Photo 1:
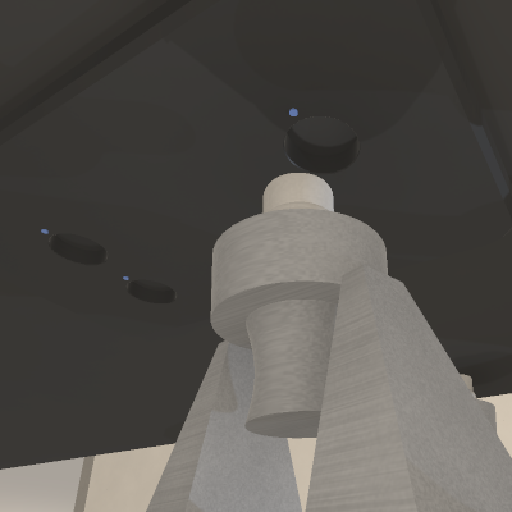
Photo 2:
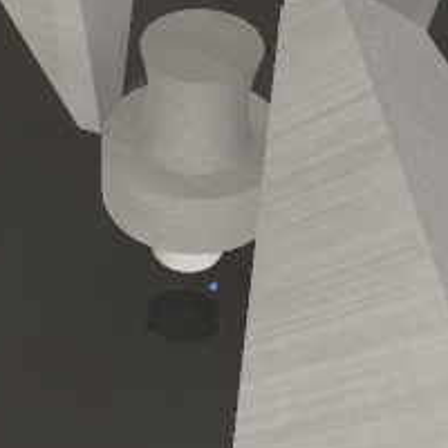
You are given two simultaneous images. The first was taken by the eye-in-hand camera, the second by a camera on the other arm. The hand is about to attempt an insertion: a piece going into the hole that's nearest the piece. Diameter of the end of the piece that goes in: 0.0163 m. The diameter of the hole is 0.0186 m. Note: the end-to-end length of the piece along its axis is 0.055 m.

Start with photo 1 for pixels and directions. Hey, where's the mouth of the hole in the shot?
(321, 147)
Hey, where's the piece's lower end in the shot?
(298, 194)
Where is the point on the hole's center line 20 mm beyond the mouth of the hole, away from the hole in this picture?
(317, 214)
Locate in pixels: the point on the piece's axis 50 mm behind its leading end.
(303, 400)
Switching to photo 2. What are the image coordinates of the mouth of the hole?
(182, 314)
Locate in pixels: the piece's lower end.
(187, 247)
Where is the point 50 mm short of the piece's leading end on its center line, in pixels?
(200, 68)
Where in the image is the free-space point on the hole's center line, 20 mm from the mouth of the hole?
(187, 249)
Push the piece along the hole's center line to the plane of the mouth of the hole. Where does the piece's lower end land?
(183, 299)
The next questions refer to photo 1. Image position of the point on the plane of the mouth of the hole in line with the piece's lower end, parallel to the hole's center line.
(302, 140)
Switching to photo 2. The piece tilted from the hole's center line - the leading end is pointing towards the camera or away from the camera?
Away
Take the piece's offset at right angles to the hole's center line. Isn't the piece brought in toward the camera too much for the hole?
No
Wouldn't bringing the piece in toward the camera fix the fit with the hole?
Yes
